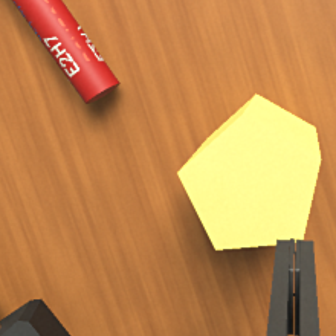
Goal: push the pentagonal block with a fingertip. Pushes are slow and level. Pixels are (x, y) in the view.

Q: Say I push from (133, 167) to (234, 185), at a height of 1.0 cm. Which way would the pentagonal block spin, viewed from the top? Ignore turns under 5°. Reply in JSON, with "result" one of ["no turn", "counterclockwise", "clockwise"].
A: {"result": "counterclockwise"}
